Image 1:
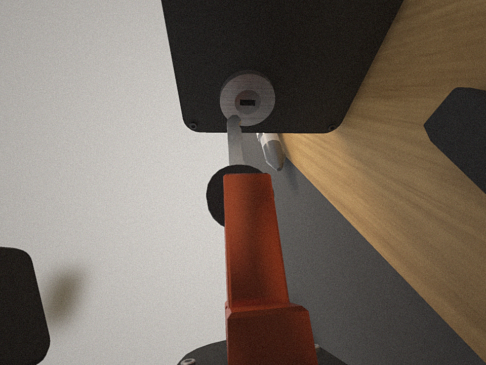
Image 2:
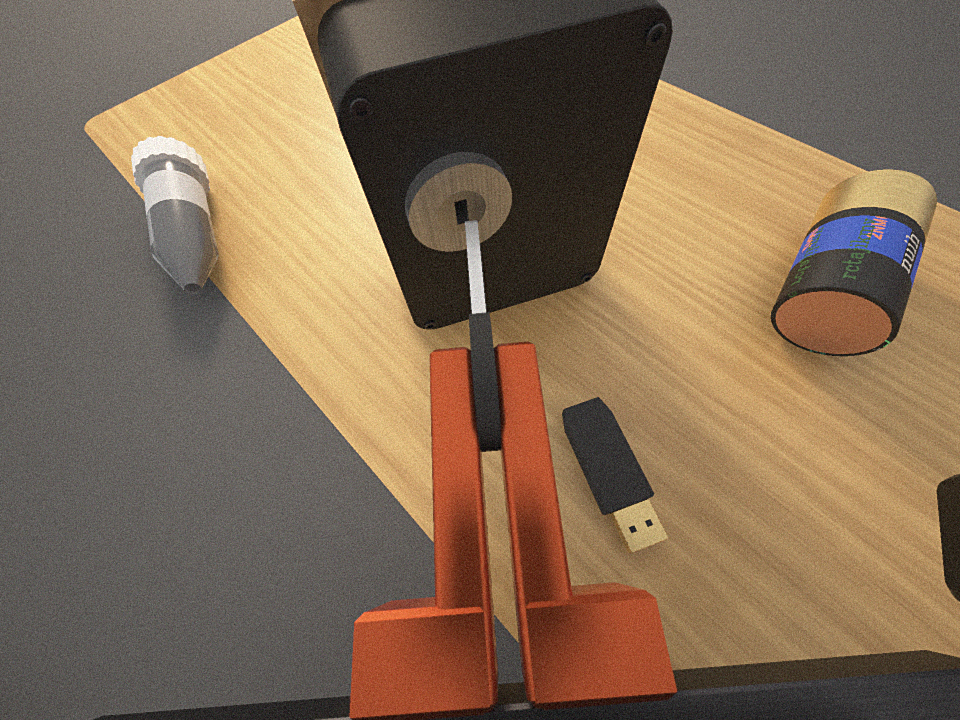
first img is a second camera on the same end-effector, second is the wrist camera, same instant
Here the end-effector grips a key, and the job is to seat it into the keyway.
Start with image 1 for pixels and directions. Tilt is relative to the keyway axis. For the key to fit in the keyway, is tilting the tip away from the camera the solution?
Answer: Yes
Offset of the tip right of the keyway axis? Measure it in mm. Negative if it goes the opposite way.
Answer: -7.2
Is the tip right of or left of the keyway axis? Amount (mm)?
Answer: left, 7.2 mm
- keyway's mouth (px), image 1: (247, 102)
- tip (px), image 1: (234, 116)
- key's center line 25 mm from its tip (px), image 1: (237, 162)
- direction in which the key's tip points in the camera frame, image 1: [-0.07, -0.90, 0.43]
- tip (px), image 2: (471, 224)
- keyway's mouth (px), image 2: (461, 212)
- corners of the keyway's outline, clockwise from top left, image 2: (454, 202), (466, 198), (468, 221), (457, 224)
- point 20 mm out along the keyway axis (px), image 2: (485, 268)
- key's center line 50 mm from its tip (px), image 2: (489, 432)
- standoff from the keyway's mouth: 12.1 mm
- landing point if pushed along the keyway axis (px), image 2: (456, 190)
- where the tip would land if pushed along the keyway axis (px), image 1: (233, 103)
